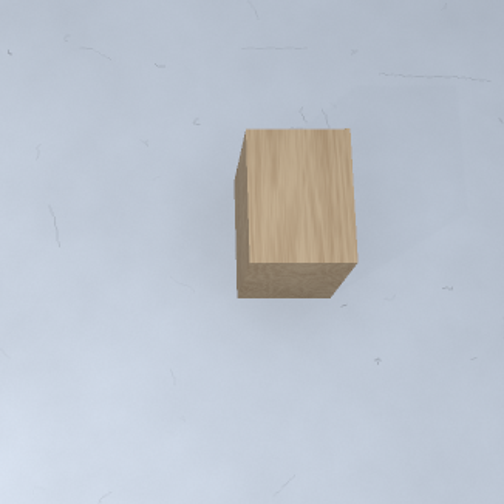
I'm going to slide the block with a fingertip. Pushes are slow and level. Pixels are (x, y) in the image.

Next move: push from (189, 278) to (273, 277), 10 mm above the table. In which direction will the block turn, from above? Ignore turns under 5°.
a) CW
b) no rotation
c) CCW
c
